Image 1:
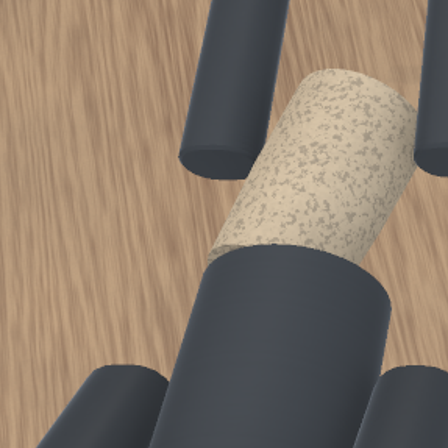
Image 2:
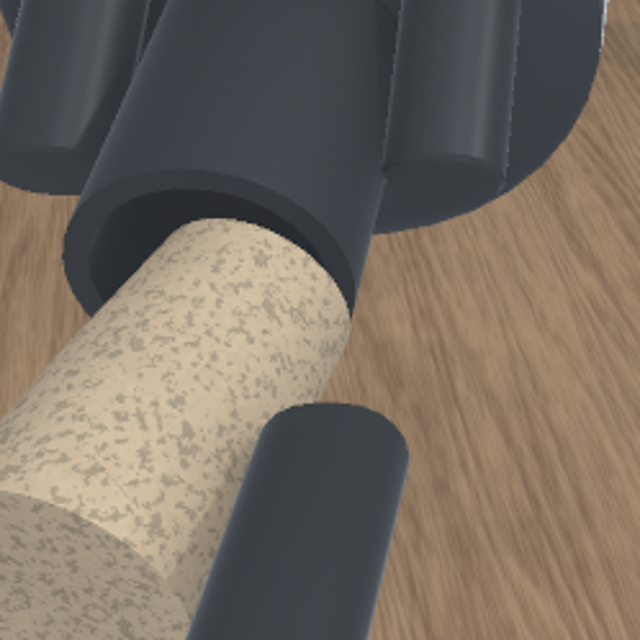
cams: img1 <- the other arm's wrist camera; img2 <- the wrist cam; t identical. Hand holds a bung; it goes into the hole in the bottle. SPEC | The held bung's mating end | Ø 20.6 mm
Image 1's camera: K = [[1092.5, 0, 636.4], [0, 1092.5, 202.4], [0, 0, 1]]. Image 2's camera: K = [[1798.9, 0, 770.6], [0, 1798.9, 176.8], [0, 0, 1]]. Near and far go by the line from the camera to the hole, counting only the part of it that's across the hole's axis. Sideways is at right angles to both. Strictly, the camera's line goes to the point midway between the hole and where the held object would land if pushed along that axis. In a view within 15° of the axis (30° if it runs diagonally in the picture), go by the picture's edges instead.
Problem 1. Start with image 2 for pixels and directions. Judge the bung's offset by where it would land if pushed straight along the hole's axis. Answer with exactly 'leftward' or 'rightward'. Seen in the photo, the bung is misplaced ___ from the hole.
rightward
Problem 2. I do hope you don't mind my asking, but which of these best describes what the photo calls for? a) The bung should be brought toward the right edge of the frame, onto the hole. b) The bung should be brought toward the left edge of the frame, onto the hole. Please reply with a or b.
b
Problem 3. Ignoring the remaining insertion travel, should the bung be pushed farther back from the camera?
Yes.
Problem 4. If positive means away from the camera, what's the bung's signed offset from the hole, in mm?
-1.8 mm
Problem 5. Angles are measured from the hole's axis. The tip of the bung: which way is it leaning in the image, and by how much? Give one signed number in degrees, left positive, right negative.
-13°
